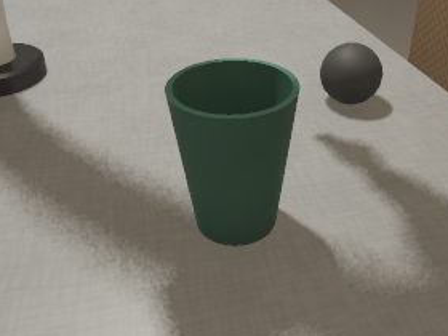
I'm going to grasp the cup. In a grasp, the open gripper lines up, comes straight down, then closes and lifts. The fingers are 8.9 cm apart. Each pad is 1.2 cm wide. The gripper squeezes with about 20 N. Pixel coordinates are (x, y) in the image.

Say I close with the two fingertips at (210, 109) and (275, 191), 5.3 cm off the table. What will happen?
It's held firmly, and lifts cleanly.
